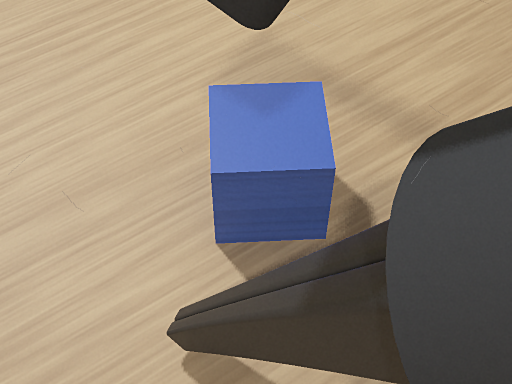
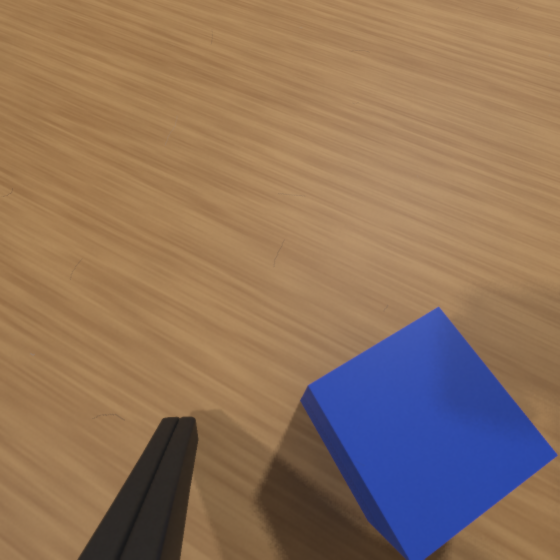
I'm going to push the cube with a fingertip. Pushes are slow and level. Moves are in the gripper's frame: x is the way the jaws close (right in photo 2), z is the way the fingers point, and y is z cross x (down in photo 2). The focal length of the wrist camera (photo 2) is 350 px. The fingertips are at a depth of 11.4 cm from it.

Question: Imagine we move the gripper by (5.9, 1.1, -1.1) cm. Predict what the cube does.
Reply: It slides, and turns counterclockwise by about 25° (seen from above).

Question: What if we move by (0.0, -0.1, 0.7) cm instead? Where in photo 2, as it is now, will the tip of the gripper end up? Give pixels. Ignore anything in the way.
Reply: (186, 410)

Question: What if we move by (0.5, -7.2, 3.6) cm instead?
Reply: (197, 187)

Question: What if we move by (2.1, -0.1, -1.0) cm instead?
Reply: (242, 446)
